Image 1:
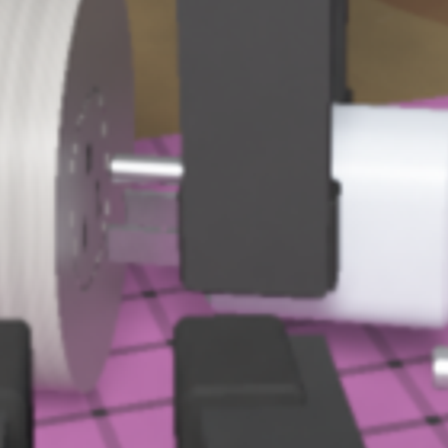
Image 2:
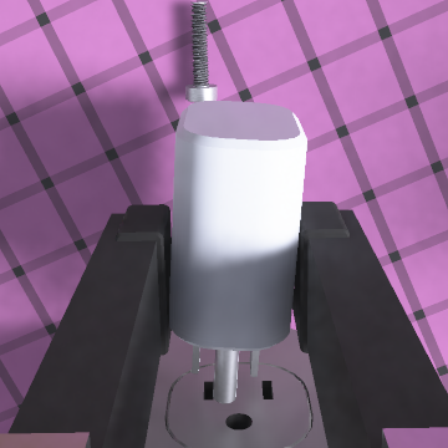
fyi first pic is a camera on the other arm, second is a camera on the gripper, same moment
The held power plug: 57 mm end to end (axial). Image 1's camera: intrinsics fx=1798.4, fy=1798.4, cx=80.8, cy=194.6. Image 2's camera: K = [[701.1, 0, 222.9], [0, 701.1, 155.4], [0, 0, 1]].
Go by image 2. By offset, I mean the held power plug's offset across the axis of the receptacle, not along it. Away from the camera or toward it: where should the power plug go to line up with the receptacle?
Toward it
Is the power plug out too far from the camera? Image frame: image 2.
Yes
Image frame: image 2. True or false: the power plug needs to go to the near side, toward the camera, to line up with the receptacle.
True
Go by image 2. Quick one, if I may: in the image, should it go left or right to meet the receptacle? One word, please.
right
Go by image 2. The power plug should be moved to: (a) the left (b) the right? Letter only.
b
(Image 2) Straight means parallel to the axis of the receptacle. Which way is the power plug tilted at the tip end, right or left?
Left
